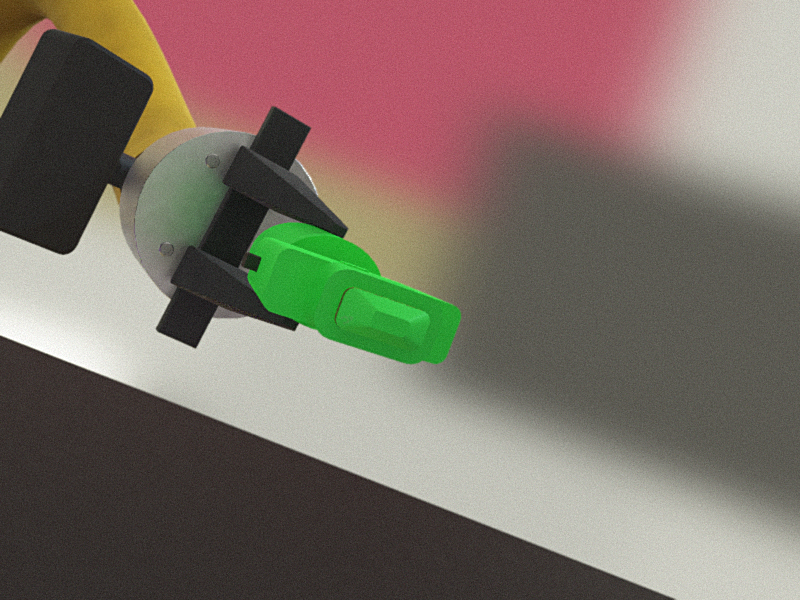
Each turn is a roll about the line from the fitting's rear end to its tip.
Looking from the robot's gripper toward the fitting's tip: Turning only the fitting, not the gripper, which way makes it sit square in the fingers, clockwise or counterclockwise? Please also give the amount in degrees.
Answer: 8° counterclockwise
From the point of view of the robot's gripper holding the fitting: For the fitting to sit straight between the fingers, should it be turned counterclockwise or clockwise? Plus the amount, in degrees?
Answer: 8° counterclockwise
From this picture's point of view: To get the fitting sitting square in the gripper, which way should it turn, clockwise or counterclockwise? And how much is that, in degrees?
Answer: 8° clockwise
